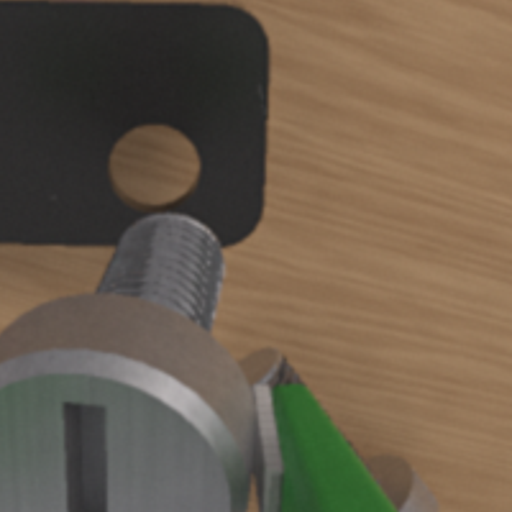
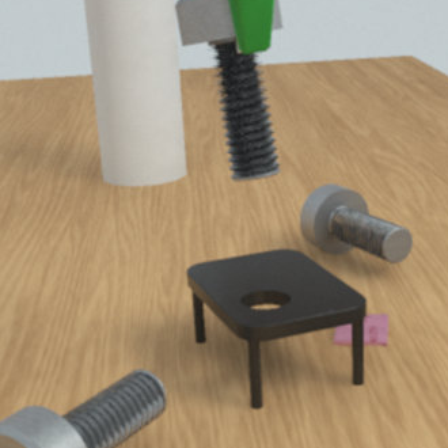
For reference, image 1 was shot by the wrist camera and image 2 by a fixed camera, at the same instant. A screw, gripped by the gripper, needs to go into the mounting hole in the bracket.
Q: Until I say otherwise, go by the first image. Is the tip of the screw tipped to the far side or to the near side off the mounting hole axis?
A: near side
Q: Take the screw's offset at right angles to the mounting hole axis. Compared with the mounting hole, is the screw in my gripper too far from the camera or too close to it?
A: It's too far from the camera.
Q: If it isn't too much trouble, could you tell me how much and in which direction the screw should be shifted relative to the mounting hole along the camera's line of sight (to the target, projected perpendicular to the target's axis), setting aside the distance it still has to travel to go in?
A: 3 mm toward the camera
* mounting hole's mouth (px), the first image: (154, 169)
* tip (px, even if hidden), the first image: (170, 262)
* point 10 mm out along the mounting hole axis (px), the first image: (153, 181)
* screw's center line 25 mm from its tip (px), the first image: (147, 327)
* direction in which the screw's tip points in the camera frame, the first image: [0.14, -0.22, 0.97]
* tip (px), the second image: (256, 176)
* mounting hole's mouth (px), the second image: (265, 299)
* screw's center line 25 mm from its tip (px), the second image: (245, 111)
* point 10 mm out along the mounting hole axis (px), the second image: (264, 276)
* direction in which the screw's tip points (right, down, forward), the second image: [0.17, 0.95, 0.26]
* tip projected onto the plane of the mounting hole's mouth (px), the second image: (262, 303)
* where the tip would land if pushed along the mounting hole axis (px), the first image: (169, 181)
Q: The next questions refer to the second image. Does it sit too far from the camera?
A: No.
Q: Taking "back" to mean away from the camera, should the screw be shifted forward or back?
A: back
